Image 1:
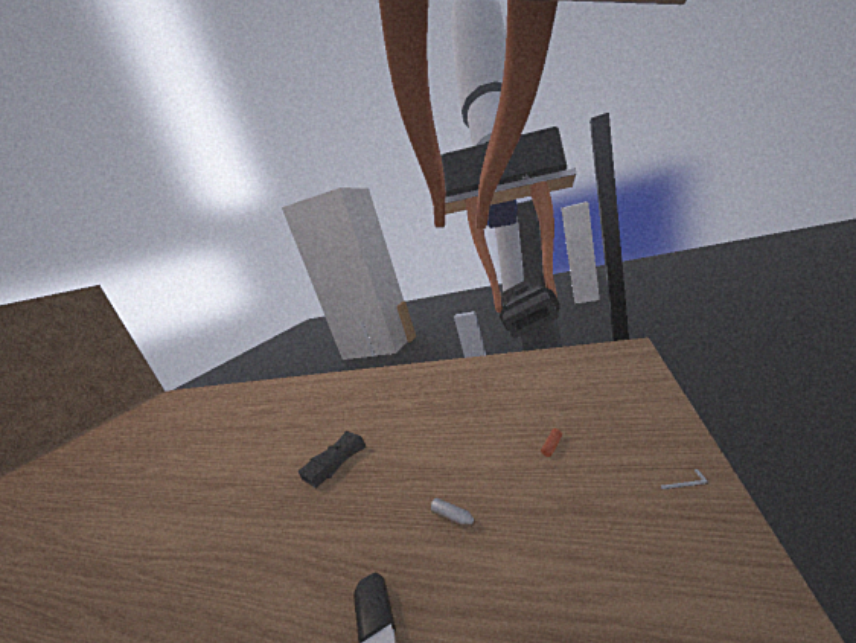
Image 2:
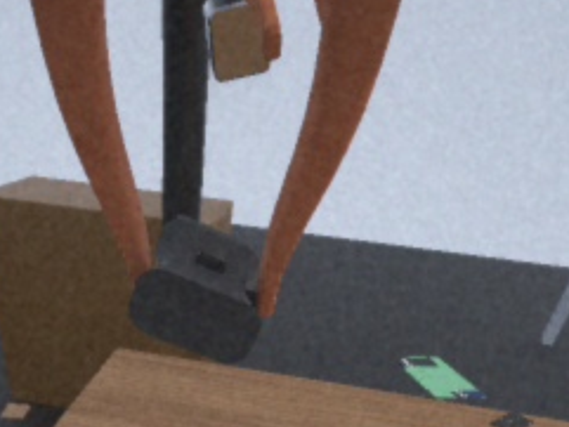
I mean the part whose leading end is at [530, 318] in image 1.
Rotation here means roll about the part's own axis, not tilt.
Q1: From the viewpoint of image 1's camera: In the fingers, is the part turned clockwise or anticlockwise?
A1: Anticlockwise
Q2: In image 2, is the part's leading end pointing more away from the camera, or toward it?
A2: Away
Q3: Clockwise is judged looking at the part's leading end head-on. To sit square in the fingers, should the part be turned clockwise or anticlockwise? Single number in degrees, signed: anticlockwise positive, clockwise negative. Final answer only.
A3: -19
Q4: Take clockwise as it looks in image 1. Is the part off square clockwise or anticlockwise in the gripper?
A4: Anticlockwise
